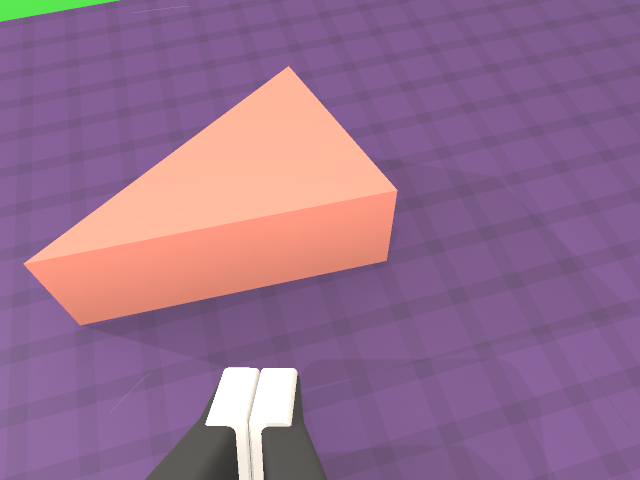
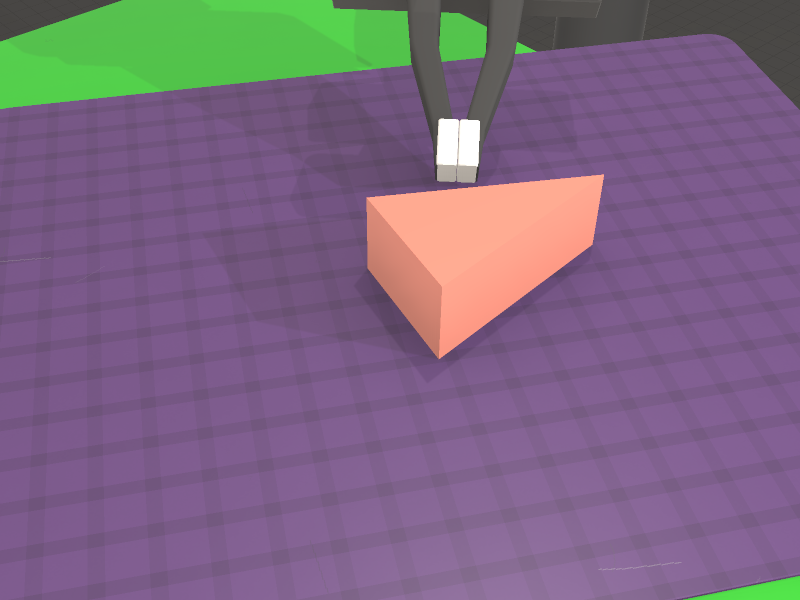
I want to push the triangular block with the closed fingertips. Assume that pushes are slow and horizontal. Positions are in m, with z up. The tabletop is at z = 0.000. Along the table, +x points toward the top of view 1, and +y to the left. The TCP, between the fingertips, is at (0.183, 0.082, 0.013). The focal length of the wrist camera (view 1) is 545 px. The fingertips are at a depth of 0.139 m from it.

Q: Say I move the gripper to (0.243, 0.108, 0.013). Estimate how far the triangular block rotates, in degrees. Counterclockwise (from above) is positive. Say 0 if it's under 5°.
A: -36
